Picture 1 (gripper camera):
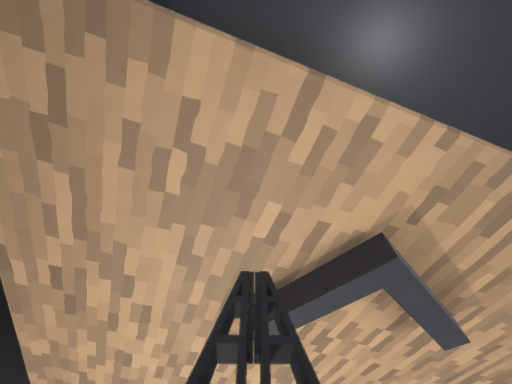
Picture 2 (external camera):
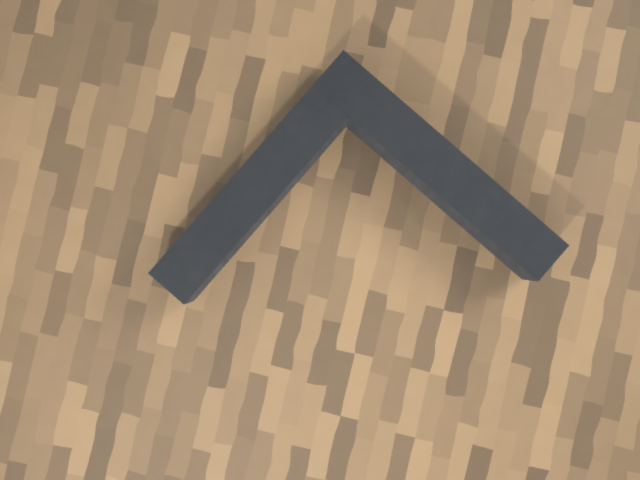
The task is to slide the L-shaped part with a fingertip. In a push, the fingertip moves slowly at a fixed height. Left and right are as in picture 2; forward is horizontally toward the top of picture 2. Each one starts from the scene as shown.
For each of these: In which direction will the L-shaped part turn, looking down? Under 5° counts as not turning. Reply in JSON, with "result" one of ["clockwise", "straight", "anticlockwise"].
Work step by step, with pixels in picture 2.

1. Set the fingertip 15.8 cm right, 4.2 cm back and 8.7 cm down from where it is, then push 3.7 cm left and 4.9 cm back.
Center of mass: [351, 181]
Path: [418, 59] to [354, 143]
Looking along the push, its line passes 1.2 cm right of the center of mass.
Pushing on the right turns it counterclockwise.
Answer: {"result": "anticlockwise"}

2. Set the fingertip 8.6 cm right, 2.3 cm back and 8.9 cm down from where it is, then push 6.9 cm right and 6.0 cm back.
Center of mass: [351, 181]
Path: [293, 28] to [411, 129]
Looking along the push, its line passes 4.7 cm left of the center of mass.
Pushing on the left turns it clockwise.
Answer: {"result": "clockwise"}

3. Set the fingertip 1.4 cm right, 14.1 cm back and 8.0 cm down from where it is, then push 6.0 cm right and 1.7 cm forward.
Center of mass: [351, 181]
Path: [165, 229] to [271, 198]
Looking along the push, its line passes 0.3 cm left of the center of mass.
The fingertip meets that side 57° from head-on, so it slides along it, and the force ends up right of the center of mass.
That turns it counterclockwise.
Answer: {"result": "anticlockwise"}

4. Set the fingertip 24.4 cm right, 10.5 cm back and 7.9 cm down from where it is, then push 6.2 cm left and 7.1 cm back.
Center of mass: [351, 181]
Path: [571, 165] to [463, 290]
Looking along the push, its line passes 8.8 cm left of the center of mass.
Pushing on the left turns it clockwise.
Answer: {"result": "clockwise"}

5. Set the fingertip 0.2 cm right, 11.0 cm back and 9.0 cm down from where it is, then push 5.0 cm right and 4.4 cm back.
Center of mass: [351, 181]
Path: [150, 175] to [235, 251]
Looking along the push, its line passes 7.4 cm right of the center of mass.
Pushing on the right turns it counterclockwise.
Answer: {"result": "anticlockwise"}

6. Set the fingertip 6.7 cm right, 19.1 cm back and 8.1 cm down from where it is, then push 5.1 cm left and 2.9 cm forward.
Center of mass: [351, 181]
Path: [259, 316] to [170, 265]
Looking along the push, its line passes 9.2 cm left of the center of mass.
Pushing on the left turns it clockwise.
Answer: {"result": "clockwise"}

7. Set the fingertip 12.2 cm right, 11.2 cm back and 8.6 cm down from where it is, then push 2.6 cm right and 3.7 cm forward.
Center of mass: [351, 181]
Path: [355, 179] to [401, 115]
Looking along the push, its line passes 0.1 cm right of the center of mass.
That leaves almost no lever to turn it.
Answer: {"result": "straight"}

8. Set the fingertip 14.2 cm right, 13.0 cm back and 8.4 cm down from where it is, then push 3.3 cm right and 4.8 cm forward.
Center of mass: [351, 181]
Path: [391, 209] to [448, 126]
Looking along the push, its line passes 2.7 cm right of the center of mass.
Pushing on the right turns it counterclockwise.
Answer: {"result": "anticlockwise"}
